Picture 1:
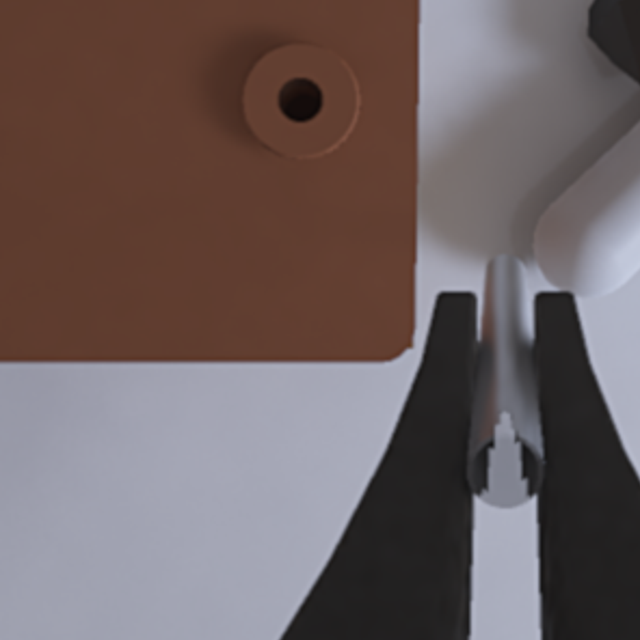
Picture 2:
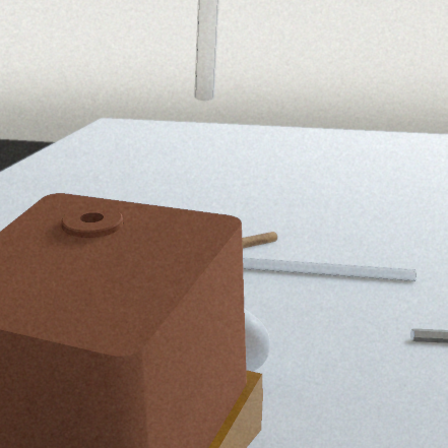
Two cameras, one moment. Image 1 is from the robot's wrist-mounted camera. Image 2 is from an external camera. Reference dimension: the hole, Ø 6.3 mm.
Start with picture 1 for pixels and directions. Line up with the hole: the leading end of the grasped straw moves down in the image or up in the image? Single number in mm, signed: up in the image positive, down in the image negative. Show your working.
Tip at [505, 275], hole at [300, 100]
Gap along the axis ≈ 27.4 mm
Pushed straight in, it lands at [483, 267]
Its miss has a component of 166.9 px down in the image
Scale that way ≈ 7.17 px/mm
Offset = 166.9 / 7.17 = 23.3 mm
So: 23.3
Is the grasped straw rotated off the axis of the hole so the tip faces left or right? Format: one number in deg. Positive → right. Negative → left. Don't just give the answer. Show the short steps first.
Tip at [505, 275]
50 mm back along its center line: [505, 367]
If it were straight, that would be at [570, 298]
The difference has a component of 63.7 px left
At about 11.25 px/mm, that's 63.7 / 11.25 = 5.7 mm
Its tail end leans asin(5.7 / 50) = 7° that way, so its tip points right
So: 7
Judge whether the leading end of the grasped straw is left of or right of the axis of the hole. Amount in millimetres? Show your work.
Tip at [505, 275], hole at [300, 100]
Gap along the axis ≈ 27.4 mm
Pushed straight in, it lands at [483, 267]
Its miss has a component of 182.9 px right
Scale that way ≈ 7.21 px/mm
Offset = 182.9 / 7.21 = 25.4 mm
So: 25.4 mm right
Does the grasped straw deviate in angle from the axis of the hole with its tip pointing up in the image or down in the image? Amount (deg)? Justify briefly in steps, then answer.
Tip at [505, 275]
50 mm back along its center line: [505, 367]
If it were straight, that would be at [570, 298]
The difference has a component of 68.4 px down in the image
At about 11.34 px/mm, that's 68.4 / 11.34 = 6.0 mm
Its tail end leans asin(6.0 / 50) = 7° that way, so its tip points up in the image
So: 7 degrees up
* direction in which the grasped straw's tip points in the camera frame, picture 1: [0.00, -0.09, 1.00]
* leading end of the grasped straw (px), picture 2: [204, 96]
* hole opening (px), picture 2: [91, 217]
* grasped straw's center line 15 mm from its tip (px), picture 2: [206, 44]
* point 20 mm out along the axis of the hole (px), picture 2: [85, 148]
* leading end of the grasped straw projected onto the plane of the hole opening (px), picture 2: [208, 190]
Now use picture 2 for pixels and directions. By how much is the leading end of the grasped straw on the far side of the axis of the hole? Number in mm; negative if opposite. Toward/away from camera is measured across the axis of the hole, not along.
13.8
